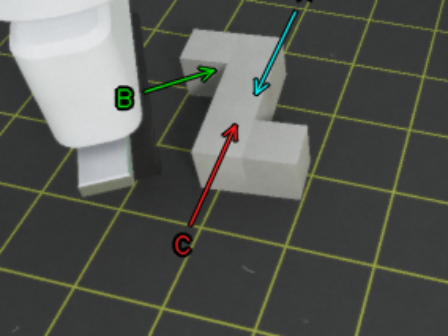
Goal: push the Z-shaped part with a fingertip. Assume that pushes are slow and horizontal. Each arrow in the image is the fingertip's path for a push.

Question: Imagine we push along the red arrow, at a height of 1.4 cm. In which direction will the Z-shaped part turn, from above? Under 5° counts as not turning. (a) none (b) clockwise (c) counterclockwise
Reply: a

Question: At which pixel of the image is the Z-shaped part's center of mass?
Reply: (243, 109)
